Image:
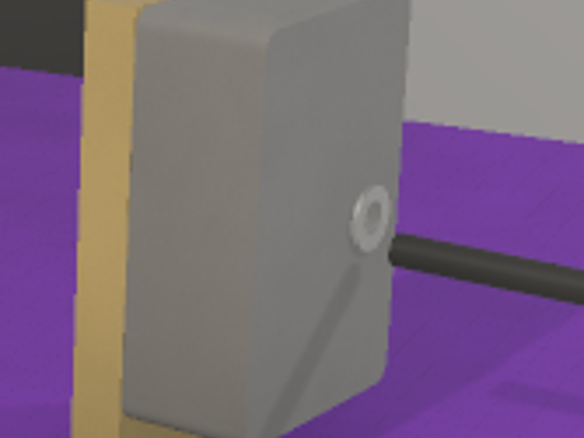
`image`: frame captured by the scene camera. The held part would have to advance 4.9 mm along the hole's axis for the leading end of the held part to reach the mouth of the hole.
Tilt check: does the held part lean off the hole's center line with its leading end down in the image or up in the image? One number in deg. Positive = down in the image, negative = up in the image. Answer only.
0.8
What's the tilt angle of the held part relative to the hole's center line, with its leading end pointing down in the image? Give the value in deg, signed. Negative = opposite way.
0.8
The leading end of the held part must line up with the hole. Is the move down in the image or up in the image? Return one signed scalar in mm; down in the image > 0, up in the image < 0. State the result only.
-5.2
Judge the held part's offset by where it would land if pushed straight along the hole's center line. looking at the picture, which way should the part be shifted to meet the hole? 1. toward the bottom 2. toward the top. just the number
2
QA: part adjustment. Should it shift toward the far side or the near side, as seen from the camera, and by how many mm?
Near side, 3.7 mm
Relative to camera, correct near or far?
Near
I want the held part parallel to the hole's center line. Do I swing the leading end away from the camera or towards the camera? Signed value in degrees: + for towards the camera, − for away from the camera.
-2.5
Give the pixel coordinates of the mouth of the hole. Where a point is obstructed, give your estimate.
(373, 218)
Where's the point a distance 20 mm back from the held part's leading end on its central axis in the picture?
(484, 267)
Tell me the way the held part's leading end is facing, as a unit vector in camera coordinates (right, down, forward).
[-0.85, -0.20, 0.49]
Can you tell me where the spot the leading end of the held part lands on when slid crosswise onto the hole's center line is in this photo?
(393, 222)
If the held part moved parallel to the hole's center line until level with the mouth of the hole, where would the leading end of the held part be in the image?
(375, 244)
